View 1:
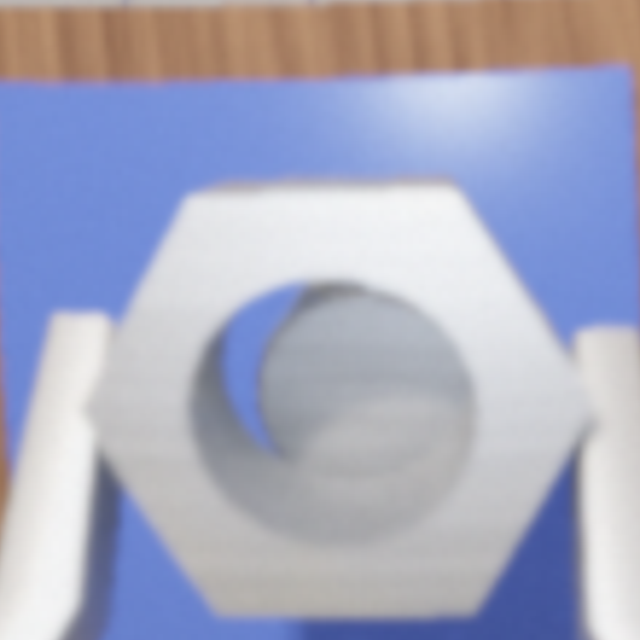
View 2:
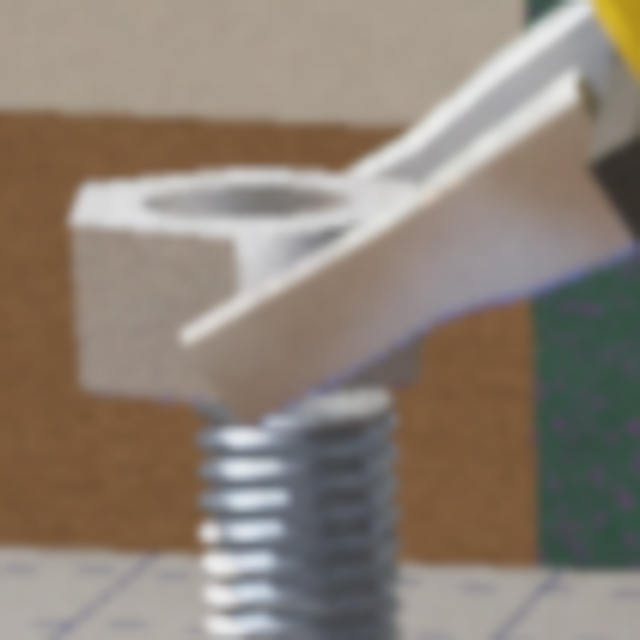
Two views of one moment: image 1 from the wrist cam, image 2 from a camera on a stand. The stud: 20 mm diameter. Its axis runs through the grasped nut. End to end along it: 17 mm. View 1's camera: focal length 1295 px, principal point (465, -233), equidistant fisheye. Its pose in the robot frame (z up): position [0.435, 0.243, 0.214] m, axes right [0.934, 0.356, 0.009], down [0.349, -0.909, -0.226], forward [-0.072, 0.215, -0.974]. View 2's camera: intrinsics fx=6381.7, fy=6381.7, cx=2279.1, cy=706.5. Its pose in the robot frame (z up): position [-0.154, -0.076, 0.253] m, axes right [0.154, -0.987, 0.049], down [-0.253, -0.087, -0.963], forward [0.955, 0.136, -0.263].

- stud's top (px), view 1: (364, 397)
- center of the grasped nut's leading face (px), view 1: (348, 364)
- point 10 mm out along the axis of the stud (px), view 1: (356, 428)
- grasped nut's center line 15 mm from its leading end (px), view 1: (333, 408)
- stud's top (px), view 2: (296, 399)
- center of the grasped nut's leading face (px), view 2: (255, 368)
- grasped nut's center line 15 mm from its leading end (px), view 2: (247, 221)
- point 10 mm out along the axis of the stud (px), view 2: (293, 302)
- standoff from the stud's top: 3 mm
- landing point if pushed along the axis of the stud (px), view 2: (256, 402)
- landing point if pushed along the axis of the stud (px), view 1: (351, 355)

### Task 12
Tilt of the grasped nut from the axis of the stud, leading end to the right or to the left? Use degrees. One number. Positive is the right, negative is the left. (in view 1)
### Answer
-1

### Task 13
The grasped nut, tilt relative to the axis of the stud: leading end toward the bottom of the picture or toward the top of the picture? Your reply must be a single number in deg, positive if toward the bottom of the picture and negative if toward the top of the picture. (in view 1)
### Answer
1

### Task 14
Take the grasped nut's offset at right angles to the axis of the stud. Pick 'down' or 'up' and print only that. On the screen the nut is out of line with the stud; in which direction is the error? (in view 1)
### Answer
up

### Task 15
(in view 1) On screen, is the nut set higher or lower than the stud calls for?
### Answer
higher

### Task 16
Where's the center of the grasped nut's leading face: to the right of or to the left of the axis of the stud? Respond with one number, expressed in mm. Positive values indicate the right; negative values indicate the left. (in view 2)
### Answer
-4
